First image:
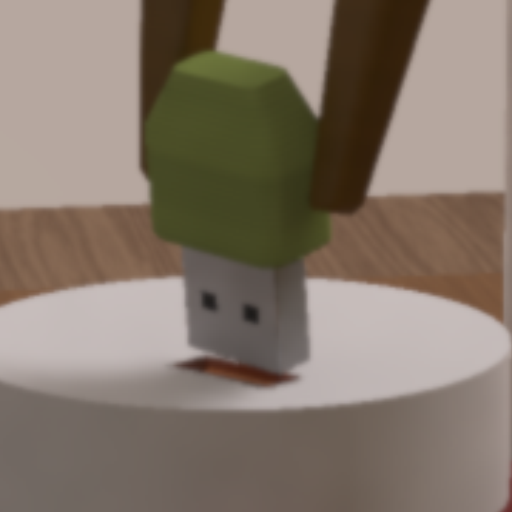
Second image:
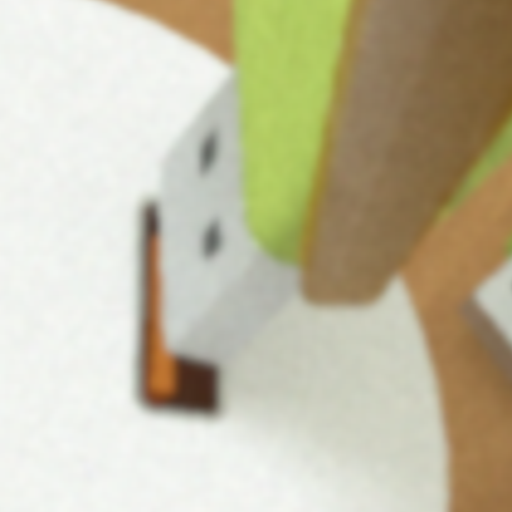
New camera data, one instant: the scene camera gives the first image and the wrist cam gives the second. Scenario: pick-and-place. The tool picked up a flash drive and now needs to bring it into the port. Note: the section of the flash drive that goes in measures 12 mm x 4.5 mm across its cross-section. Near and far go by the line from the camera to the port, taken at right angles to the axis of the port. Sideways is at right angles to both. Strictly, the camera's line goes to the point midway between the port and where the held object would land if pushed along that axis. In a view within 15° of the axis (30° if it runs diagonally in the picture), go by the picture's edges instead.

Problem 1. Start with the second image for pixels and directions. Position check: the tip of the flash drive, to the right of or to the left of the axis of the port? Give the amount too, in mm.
1.0 mm left
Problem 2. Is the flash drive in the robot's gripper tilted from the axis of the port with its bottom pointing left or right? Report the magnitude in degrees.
6° left
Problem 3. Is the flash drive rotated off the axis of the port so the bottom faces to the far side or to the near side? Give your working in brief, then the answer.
Bottom at (191, 265)
10 mm back along its center line: (285, 157)
If it were straight, that would be at (258, 164)
The difference has a component of 26.2 px to the far side
At about 16.36 px/mm, that's 26.2 / 16.36 = 1.6 mm
Its rear end leans asin(1.6 / 10) = 9° that way, so its bottom points to the near side
So: near side
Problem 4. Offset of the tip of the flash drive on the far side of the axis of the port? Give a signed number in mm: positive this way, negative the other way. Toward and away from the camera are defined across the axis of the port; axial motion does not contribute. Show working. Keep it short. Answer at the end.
The second image: bottom at (191, 265), port at (182, 309)
The first image: bottom at (249, 353), port at (236, 371)
Let g be the gap along the axis, d the offset away from the second image's camera, and s the offset to the right in the second image
s ≈ -1.0 mm
In the second image it looks 2.1 mm out along the axis: 0.58 g + 0.82 d + 0.01 s = 2.1
In the first image it looks 1.7 mm out along the axis: 0.97 g - 0.24 d - 0.06 s = 1.7
Solving: g = 2.0 mm, d = 1.2 mm
So: 1.2
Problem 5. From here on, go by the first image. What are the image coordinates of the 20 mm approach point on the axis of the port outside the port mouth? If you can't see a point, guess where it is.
(235, 168)
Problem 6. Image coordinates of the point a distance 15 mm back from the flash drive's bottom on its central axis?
(239, 209)
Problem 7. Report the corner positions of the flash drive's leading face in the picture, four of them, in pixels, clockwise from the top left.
(187, 347), (217, 331), (312, 360), (281, 376)
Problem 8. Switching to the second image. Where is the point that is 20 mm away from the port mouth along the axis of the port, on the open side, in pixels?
(325, 100)
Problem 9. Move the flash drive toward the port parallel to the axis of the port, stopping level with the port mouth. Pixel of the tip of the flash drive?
(179, 284)
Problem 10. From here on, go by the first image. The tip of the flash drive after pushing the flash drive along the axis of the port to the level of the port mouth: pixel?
(249, 373)
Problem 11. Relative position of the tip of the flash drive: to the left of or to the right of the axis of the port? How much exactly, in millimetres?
1.3 mm right
